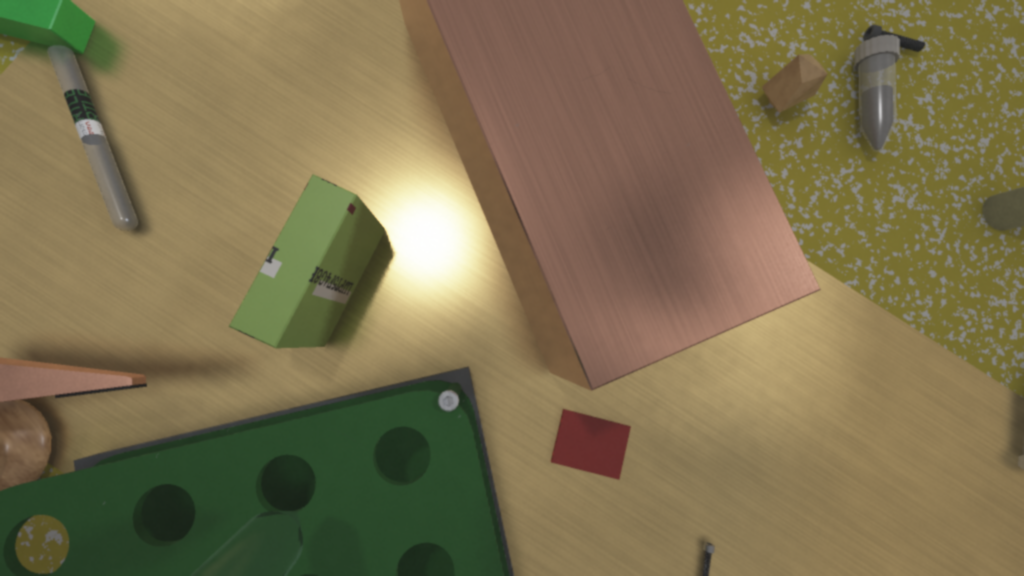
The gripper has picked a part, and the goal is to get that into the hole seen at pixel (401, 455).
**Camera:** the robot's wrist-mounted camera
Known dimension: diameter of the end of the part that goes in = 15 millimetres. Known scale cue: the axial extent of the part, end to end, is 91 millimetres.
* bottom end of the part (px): [292, 518]
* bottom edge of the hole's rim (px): [401, 485]
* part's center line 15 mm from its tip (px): [267, 546]
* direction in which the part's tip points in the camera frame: [-0.09, 0.05, 1.00]
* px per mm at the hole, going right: 3.1
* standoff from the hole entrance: 24.6 mm
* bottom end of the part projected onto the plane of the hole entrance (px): [324, 488]

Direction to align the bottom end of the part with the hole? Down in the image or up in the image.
up

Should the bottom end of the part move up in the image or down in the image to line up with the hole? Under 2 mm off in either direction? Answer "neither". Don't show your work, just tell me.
up

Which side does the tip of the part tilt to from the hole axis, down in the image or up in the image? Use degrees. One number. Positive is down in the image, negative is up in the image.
-4

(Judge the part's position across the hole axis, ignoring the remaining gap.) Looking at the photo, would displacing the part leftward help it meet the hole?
No

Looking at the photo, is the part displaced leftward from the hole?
Yes
